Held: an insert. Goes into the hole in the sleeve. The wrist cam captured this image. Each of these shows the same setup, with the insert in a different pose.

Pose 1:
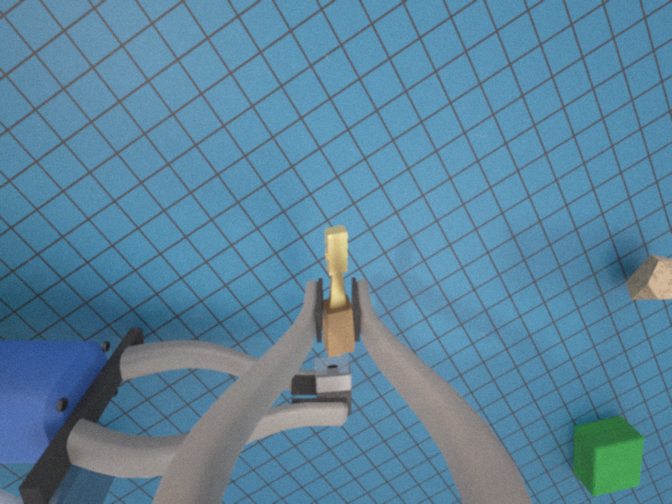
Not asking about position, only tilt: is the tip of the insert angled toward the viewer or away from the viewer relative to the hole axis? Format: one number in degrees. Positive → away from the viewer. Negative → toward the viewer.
15

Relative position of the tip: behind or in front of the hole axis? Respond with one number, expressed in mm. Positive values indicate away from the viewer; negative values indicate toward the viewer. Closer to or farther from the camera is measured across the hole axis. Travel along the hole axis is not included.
-2.7

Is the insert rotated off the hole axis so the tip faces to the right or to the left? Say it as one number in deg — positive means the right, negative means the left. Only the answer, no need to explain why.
0

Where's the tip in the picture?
x=338, y=356

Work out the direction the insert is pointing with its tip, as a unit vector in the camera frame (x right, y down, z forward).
[0.02, 0.78, 0.63]

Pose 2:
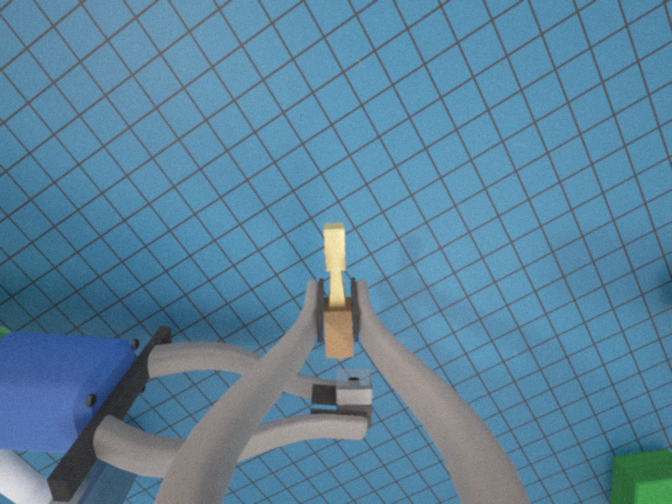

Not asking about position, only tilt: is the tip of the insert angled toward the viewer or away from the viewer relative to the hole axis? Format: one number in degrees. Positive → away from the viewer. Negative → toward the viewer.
12

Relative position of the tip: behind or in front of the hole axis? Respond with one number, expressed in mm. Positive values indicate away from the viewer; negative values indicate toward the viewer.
-0.2

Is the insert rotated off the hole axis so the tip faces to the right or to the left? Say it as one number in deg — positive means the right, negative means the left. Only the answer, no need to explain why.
1

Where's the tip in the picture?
x=340, y=360

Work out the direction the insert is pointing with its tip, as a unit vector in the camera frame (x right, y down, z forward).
[0.04, 0.82, 0.58]

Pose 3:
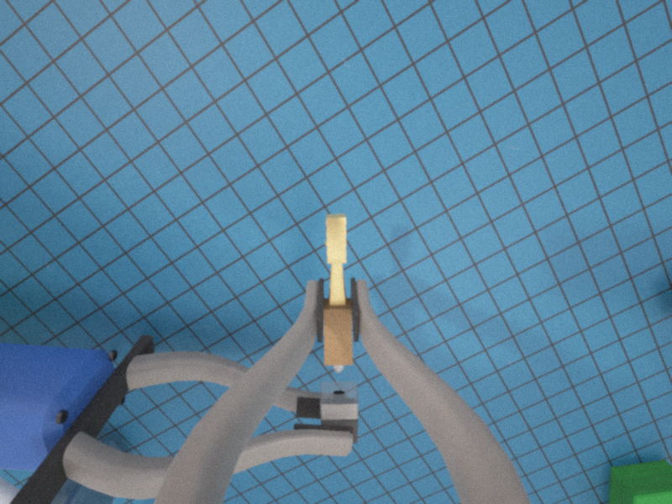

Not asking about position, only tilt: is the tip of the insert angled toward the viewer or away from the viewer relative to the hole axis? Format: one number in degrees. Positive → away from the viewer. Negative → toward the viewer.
0

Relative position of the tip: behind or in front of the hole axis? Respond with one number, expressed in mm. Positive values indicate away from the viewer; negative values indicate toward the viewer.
0.0

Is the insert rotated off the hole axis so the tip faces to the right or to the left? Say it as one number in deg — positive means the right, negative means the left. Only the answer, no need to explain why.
0

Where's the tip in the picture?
x=338, y=372

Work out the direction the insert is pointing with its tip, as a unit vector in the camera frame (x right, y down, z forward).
[0.02, 0.92, 0.40]

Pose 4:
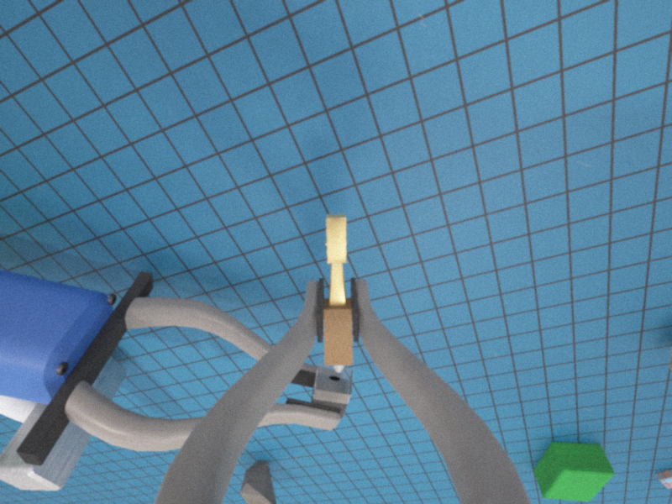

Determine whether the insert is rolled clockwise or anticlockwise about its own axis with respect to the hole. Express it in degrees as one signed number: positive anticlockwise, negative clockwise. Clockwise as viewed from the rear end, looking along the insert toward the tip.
3

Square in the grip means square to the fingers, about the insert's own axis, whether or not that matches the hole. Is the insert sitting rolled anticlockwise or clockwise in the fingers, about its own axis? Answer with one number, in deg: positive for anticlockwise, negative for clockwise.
0

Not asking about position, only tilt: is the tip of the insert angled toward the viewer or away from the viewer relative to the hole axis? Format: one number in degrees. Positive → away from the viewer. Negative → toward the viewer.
-15

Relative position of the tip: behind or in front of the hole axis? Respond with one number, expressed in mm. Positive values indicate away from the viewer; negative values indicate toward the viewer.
-2.9

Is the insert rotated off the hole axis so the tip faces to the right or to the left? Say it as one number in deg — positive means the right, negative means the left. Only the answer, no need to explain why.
14

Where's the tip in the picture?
x=338, y=372

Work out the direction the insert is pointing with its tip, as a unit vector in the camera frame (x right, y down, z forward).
[0.02, 0.92, 0.40]

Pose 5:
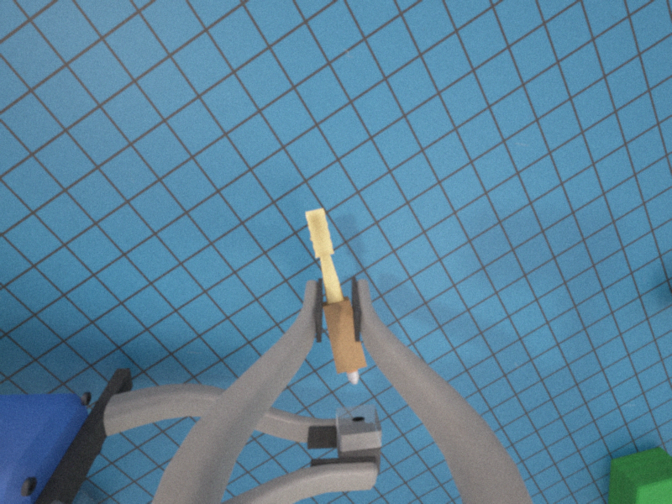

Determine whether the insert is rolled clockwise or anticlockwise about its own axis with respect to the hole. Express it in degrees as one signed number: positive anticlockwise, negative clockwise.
-1

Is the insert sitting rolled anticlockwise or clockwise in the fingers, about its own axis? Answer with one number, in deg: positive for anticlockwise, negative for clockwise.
4

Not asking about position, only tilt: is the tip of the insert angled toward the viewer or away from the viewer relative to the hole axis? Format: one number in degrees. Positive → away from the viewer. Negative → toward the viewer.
-17

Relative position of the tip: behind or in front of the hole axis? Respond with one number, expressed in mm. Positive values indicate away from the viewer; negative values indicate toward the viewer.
5.2

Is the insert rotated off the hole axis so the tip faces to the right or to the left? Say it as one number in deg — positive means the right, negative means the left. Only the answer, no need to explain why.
13

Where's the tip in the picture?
x=355, y=383

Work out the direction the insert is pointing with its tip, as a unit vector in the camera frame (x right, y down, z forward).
[0.23, 0.97, 0.09]

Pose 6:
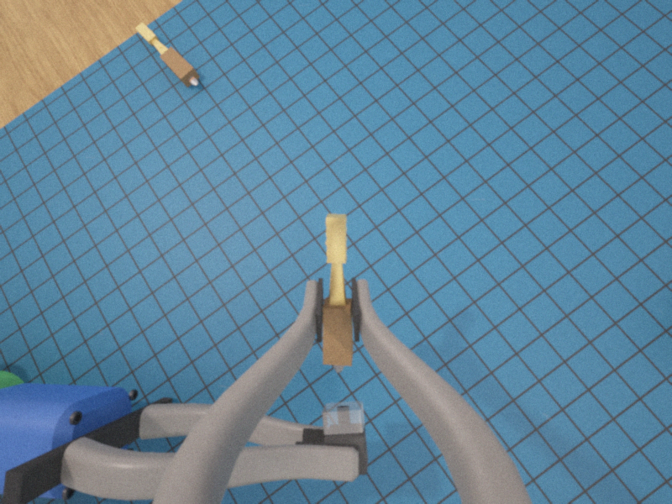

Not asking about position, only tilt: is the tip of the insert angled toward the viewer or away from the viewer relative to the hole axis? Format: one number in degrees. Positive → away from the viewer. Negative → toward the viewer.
31

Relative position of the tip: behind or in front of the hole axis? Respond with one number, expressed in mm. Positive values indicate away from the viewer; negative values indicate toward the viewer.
-1.1

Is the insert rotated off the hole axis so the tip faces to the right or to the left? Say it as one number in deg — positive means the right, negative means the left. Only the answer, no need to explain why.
-3

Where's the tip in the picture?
x=338, y=372

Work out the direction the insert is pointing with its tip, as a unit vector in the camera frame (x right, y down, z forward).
[0.02, 0.92, 0.40]

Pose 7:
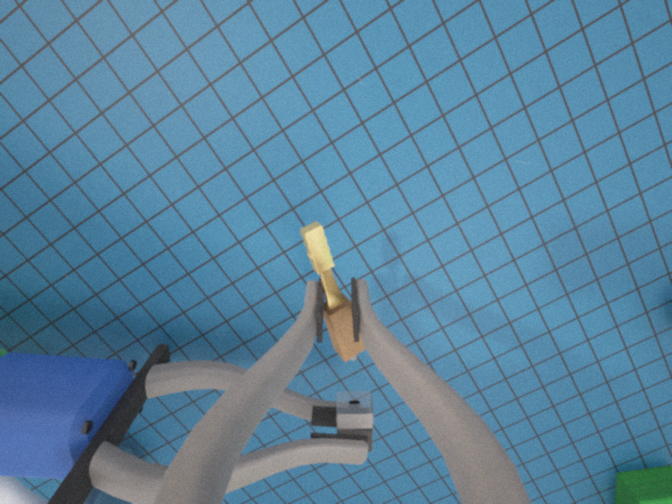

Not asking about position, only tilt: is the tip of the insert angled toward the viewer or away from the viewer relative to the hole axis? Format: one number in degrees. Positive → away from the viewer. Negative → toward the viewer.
11

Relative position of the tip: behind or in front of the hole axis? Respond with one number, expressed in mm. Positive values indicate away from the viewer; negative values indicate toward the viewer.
5.0

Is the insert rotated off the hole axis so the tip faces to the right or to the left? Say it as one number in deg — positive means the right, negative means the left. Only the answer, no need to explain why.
13

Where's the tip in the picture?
x=354, y=359

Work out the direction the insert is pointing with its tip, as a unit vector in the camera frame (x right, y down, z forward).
[0.24, 0.80, 0.54]

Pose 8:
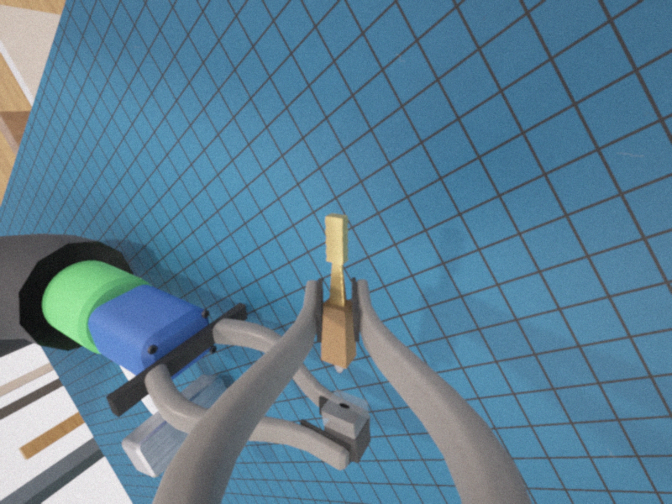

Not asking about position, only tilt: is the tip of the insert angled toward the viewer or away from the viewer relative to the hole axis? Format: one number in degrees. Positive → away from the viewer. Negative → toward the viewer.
0

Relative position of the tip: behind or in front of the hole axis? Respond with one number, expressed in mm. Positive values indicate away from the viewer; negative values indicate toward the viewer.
5.0

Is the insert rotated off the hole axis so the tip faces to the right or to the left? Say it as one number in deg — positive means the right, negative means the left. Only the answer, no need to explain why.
-5

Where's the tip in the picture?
x=339, y=372

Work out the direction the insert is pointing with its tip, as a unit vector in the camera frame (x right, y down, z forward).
[0.02, 0.92, 0.40]
